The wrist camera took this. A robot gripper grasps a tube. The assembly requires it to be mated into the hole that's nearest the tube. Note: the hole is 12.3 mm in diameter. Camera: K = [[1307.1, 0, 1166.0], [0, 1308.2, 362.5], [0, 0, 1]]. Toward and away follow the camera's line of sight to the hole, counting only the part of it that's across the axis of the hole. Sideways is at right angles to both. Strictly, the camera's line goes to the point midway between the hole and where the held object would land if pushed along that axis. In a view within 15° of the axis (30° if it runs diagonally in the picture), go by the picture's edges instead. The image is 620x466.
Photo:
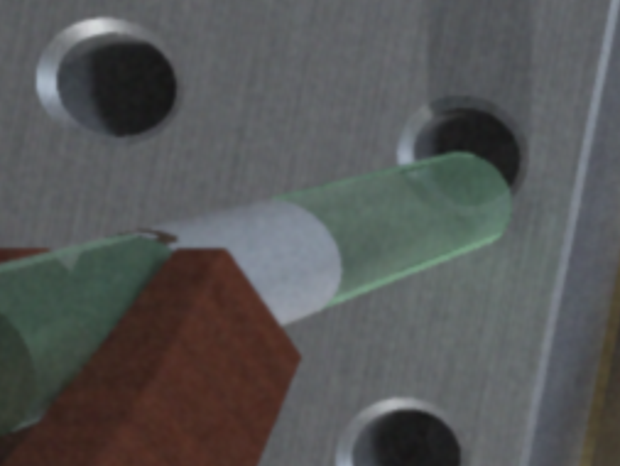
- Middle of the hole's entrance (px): [464, 155]
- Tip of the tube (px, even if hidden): [468, 198]
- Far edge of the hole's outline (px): [413, 135]
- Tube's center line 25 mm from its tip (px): [345, 238]
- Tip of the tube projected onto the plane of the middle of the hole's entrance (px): [474, 200]
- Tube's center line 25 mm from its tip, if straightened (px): [401, 175]
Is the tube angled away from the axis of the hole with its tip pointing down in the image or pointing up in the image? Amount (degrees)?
19° up
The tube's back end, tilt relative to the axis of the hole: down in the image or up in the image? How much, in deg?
19° down
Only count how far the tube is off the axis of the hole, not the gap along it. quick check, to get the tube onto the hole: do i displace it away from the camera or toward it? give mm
away from the camera, 3.1 mm
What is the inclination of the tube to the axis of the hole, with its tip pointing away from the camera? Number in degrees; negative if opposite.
-7
